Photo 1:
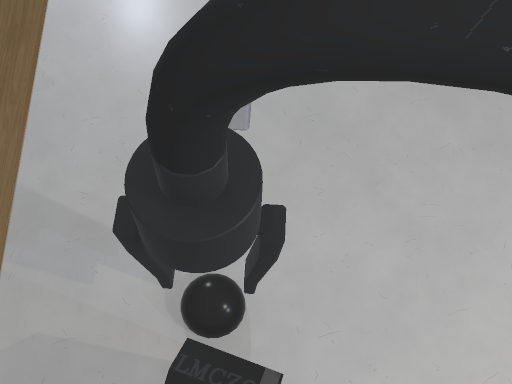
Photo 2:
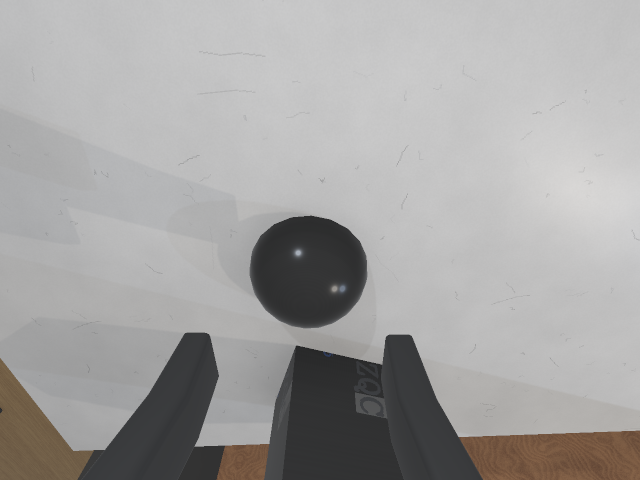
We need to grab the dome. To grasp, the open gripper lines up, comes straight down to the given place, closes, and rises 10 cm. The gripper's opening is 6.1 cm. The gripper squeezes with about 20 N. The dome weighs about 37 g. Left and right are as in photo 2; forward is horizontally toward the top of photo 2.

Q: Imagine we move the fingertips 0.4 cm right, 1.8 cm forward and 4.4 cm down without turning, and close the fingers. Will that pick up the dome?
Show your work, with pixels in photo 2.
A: Open fingertips: (244, 251) and (381, 252)
Their height above the table: 2.1 cm
Way in: clear.
The fingers overlap it by 0.8 cm from their tips.
They meet a corner or a slope.
That's too steep for friction to hold.
Answer: No

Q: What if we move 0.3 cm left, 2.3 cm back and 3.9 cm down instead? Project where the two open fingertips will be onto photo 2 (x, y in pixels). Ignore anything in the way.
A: (238, 327) and (362, 328)

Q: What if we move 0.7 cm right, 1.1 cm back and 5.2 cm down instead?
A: (260, 292) and (380, 292)

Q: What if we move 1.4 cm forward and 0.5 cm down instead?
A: (212, 317) and (384, 318)

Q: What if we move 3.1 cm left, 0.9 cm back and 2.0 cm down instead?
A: (159, 332) and (301, 334)
